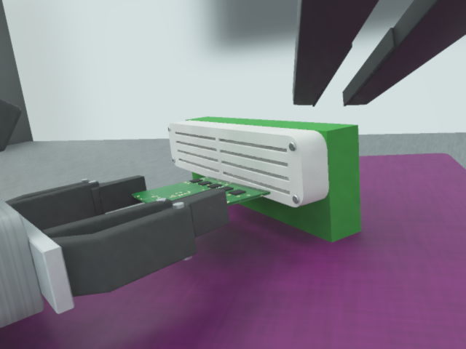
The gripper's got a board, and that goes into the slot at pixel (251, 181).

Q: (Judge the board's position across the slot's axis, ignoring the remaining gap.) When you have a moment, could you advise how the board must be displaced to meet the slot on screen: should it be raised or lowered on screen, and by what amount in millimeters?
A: Lowered, 1.2 mm
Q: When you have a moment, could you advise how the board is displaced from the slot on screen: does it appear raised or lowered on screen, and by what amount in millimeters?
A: Raised, 1.2 mm
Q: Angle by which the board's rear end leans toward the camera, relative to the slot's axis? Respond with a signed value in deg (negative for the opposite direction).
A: 0
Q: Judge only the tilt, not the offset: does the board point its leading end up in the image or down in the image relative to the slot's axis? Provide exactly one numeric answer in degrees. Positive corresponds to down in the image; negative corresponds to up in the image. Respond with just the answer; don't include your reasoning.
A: 0
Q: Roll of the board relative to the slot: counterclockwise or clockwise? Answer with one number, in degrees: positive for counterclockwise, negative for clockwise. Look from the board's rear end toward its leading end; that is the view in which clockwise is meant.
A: 3
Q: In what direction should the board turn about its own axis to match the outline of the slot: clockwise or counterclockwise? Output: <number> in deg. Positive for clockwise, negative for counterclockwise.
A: 3
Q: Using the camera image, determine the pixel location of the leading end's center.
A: (235, 184)
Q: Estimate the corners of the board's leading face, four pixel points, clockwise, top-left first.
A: (209, 176), (268, 190), (269, 193), (209, 178)
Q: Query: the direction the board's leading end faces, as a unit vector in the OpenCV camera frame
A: [0.86, -0.20, 0.47]
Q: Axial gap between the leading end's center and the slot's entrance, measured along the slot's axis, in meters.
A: 0.0100 m
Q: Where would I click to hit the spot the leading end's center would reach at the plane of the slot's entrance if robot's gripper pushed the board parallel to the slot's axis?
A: (248, 180)
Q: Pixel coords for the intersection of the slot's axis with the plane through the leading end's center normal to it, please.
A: (238, 185)
